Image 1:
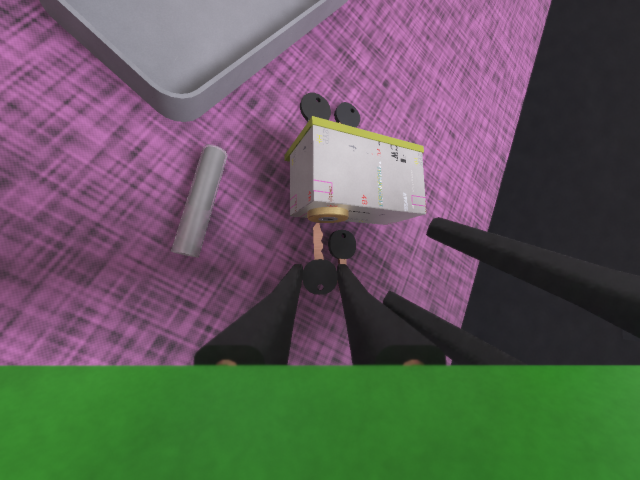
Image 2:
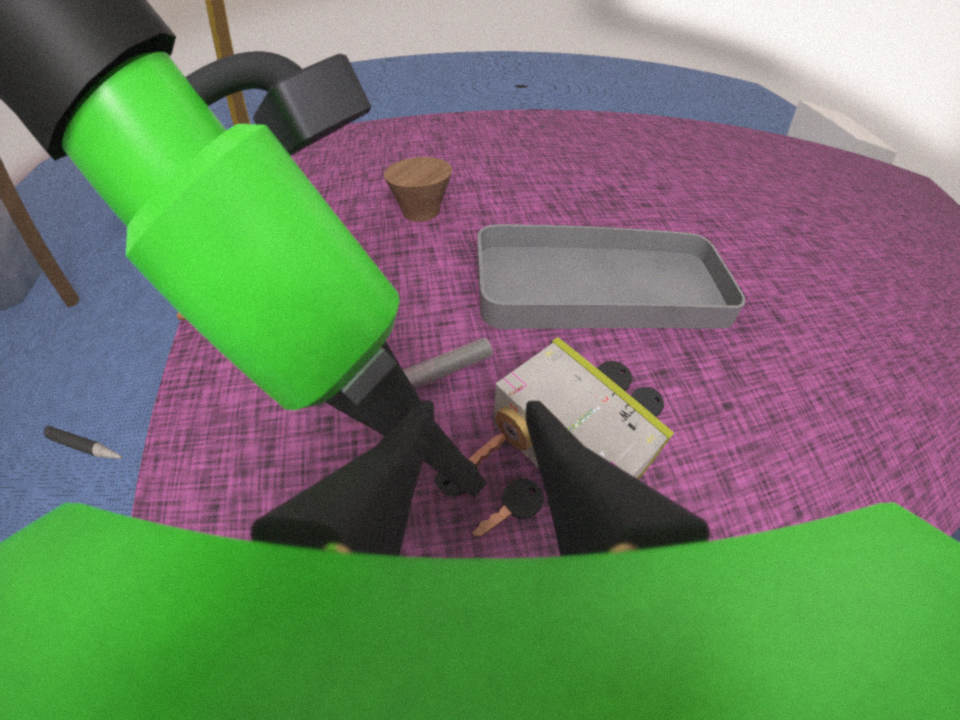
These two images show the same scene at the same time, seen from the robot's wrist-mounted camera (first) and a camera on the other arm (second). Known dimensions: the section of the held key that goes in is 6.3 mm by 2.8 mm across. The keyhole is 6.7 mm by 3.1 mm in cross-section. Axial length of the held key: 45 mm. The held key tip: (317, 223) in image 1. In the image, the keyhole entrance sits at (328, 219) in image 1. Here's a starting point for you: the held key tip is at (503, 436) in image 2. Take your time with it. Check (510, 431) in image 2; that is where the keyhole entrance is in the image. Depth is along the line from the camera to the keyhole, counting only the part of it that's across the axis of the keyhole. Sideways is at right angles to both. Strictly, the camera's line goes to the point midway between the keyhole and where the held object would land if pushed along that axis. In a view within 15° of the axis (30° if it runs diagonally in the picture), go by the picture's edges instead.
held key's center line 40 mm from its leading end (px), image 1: (320, 285)
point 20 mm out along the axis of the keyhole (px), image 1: (328, 250)
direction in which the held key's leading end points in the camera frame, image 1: [-0.04, -1.00, 0.08]
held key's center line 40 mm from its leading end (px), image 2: (448, 483)
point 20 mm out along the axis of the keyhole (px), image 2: (482, 453)
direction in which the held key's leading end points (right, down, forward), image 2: [0.73, -0.56, 0.40]
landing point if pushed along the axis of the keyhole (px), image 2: (505, 434)
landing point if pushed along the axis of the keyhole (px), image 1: (317, 221)
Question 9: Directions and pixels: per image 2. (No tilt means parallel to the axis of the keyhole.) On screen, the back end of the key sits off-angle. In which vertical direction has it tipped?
Down
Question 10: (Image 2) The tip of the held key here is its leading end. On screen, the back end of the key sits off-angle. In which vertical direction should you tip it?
Up
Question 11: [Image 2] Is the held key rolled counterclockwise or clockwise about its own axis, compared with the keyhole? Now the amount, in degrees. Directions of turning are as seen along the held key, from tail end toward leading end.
Hard to tell from this view: somewhere between 19.0° counterclockwise and 50.0° counterclockwise. A closer look or another angle would help.
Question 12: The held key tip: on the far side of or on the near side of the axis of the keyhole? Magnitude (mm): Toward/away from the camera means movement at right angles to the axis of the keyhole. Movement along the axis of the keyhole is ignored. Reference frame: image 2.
far side, 8.8 mm
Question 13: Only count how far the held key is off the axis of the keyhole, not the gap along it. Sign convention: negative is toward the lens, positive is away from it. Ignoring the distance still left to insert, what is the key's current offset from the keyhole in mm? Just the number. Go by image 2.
8.8
